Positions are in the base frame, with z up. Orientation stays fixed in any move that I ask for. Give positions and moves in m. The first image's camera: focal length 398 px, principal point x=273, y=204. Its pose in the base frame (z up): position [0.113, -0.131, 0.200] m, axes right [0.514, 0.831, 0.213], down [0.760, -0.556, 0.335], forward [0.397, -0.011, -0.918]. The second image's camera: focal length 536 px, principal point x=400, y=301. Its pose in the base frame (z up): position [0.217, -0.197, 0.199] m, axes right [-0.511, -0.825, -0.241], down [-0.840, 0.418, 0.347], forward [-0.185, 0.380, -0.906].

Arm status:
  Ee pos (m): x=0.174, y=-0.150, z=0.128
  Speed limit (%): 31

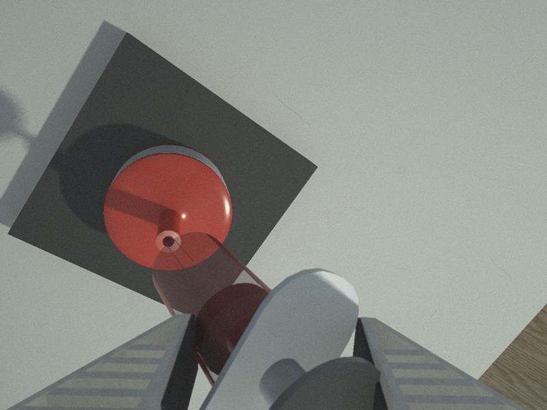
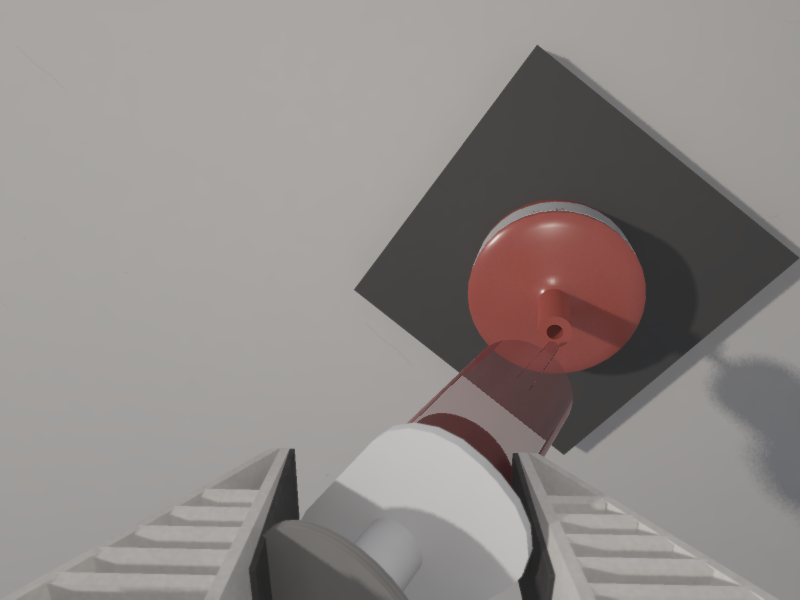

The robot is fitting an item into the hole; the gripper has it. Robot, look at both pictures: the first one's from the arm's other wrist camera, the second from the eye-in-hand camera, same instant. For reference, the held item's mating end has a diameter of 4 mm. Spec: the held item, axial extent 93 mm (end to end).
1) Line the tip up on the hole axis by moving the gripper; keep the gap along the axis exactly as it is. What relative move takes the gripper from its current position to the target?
x=0.002, y=-0.002, z=0.000

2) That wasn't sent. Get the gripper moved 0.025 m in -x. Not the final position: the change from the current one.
x=-0.025, y=0.000, z=0.000
